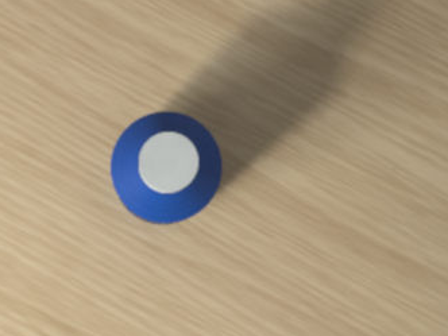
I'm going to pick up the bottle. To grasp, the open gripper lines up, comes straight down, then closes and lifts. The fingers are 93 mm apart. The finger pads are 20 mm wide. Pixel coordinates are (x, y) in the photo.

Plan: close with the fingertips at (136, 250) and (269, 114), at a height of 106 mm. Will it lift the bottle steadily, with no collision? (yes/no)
no
